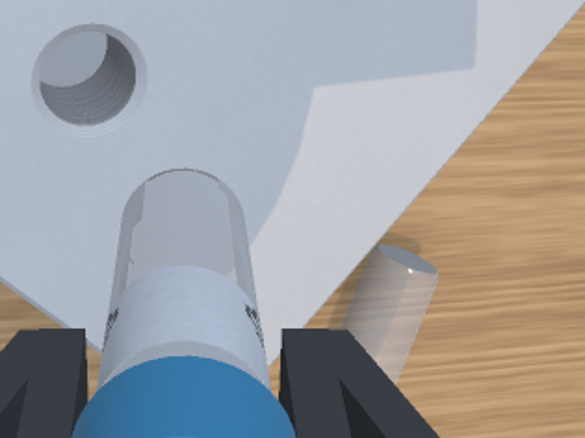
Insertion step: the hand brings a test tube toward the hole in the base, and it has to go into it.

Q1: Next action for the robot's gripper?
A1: Tilt the test tube's back end 15.4 degrees right, pivoting on its leading end. Move the test tube 0.5 mm left and 1.8 mm up in the image. Then push it straight in.
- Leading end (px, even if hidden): (183, 223)
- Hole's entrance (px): (90, 81)
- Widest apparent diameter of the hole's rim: 99 px
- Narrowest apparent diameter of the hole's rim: 93 px
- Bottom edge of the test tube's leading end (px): (183, 275)
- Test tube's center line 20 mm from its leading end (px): (183, 326)
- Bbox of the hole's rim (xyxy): [41, 33, 137, 128]
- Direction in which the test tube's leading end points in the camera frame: [0.00, -0.18, 0.98]
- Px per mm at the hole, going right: 7.8
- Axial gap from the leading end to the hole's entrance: 42.2 mm
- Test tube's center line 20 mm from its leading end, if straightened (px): (255, 327)
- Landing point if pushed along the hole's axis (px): (94, 94)
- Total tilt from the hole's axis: 15.5 degrees
